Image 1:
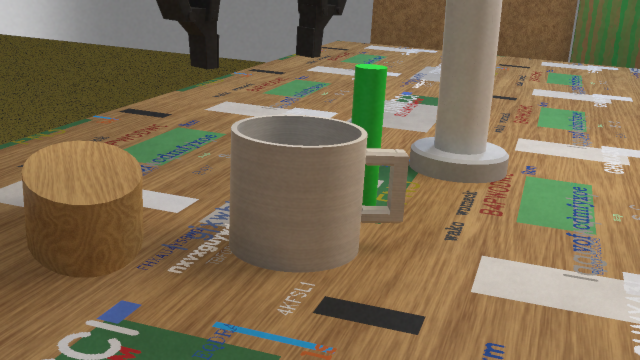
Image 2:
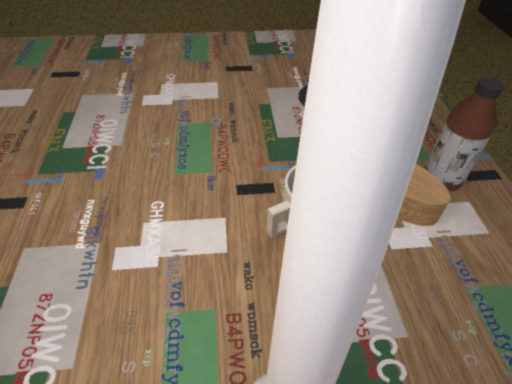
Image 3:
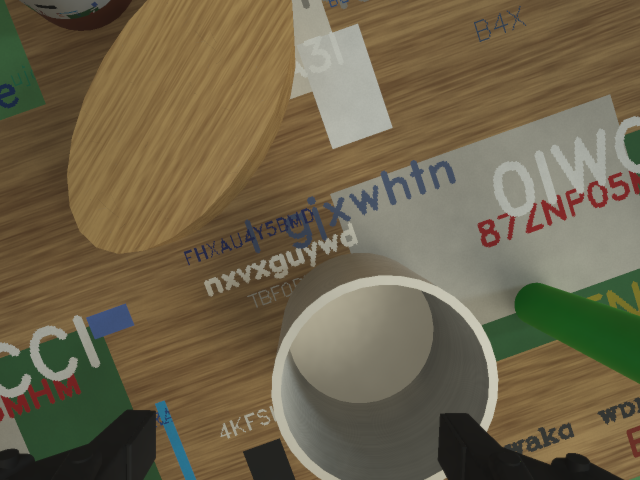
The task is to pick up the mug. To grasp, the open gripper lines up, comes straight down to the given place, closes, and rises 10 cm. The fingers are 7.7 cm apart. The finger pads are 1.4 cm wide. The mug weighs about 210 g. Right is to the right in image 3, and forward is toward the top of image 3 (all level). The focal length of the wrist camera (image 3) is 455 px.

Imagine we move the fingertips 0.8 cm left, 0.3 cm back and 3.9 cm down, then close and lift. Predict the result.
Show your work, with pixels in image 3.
Open fingertips: [169, 387] and [384, 390]
Their height above the table: 8.4 cm
Way in: clear.
Between the pads: nothing. They close 0.6 cm short of it.
Answer: The fingers miss it, and close on air.

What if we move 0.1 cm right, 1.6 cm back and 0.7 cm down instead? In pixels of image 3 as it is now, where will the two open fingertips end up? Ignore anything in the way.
[170, 474] and [435, 475]
